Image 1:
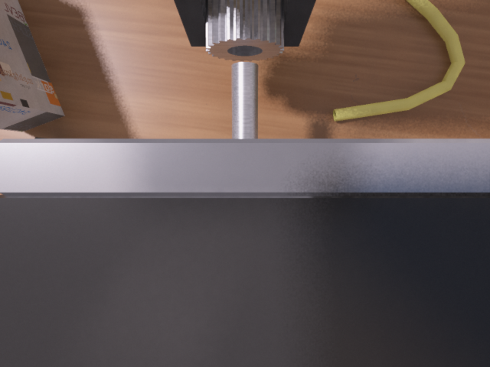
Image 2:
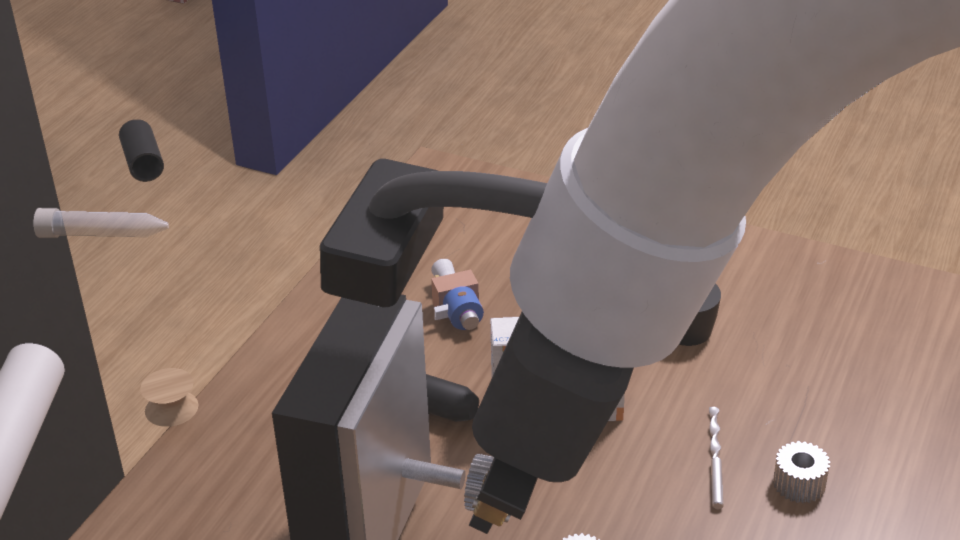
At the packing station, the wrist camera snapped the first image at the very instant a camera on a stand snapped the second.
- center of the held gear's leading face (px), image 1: (244, 51)
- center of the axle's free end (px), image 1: (244, 65)
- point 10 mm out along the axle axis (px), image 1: (244, 33)
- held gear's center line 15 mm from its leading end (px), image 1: (244, 3)
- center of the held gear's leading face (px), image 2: (472, 481)
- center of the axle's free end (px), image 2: (462, 479)
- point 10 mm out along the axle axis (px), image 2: (484, 484)
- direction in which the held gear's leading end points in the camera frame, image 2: [-0.96, -0.16, 0.24]
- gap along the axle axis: 4.5 mm
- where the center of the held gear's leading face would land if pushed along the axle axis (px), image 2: (462, 479)
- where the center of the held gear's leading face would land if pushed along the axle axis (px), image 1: (244, 65)
